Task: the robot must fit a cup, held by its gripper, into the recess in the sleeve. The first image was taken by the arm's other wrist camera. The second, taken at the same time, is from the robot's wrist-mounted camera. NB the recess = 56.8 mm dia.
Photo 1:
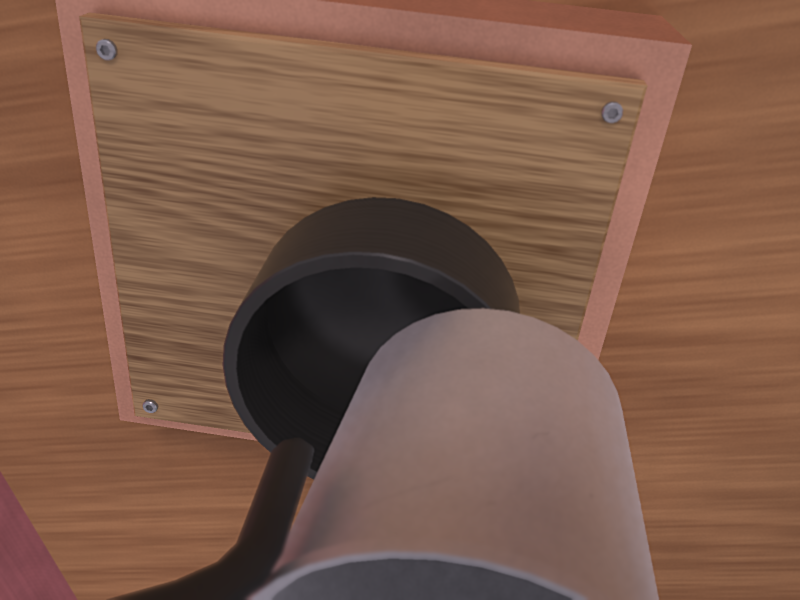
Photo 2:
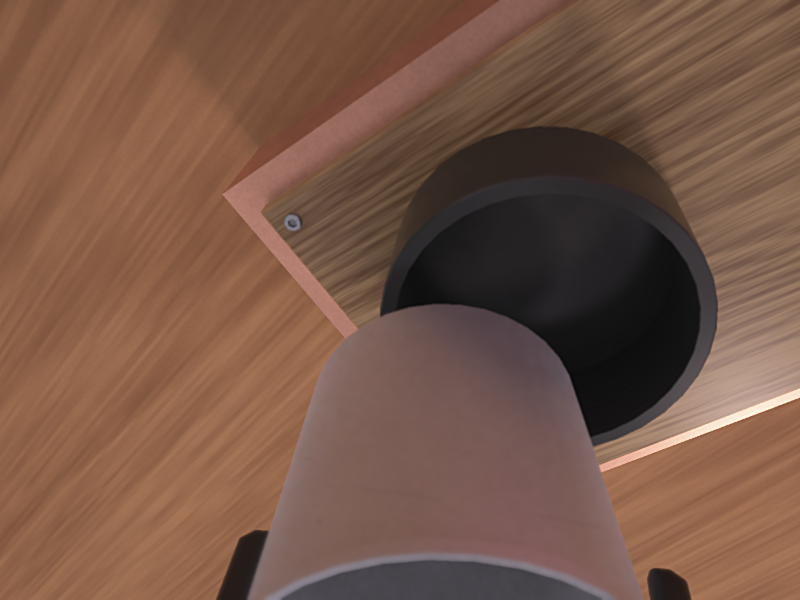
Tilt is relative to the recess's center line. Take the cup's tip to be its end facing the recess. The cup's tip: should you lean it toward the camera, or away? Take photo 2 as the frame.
toward
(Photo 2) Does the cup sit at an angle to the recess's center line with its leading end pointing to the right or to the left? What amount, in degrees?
Left, 4 degrees
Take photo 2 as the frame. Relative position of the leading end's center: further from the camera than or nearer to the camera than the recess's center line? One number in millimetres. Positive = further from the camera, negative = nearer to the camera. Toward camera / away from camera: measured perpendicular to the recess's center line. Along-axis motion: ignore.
14.7
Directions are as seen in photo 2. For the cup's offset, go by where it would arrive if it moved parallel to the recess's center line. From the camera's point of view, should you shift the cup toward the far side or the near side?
The near side
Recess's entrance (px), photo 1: [370, 388]
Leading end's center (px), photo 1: [486, 421]
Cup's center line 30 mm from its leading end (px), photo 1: [470, 542]
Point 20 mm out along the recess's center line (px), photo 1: [354, 455]
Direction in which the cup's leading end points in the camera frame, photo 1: [0.19, -0.50, 0.84]
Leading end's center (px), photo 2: [442, 416]
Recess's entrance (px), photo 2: [543, 332]
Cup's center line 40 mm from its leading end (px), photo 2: [443, 590]
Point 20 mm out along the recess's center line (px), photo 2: [549, 399]
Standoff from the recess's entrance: 8.3 mm
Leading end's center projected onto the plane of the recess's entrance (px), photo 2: [445, 390]
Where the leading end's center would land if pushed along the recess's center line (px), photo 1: [486, 395]
